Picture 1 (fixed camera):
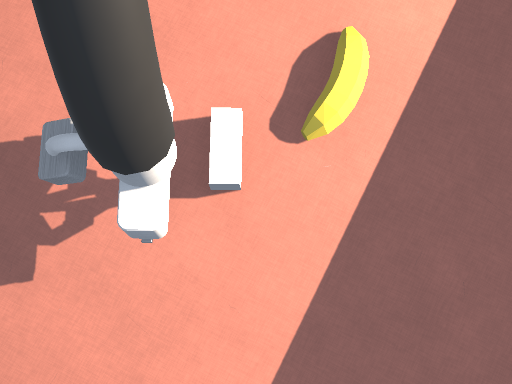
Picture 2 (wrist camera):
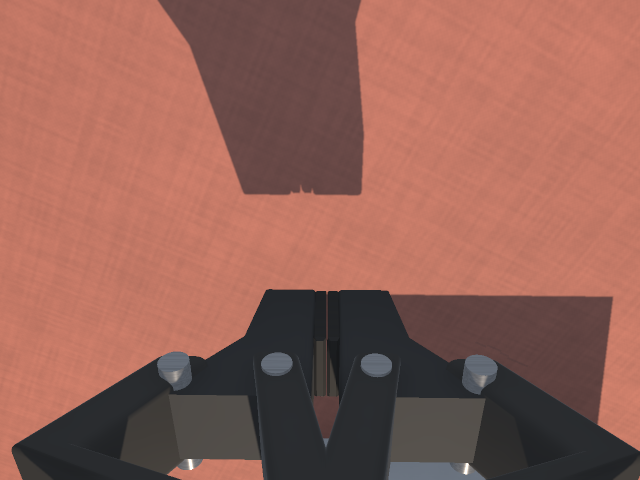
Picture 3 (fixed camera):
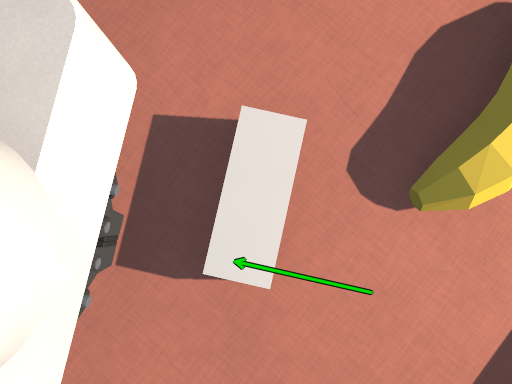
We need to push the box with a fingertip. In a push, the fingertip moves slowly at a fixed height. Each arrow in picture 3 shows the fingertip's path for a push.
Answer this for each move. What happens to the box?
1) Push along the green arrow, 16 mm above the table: It slides, and turns clockwise by about 30° (seen from above).
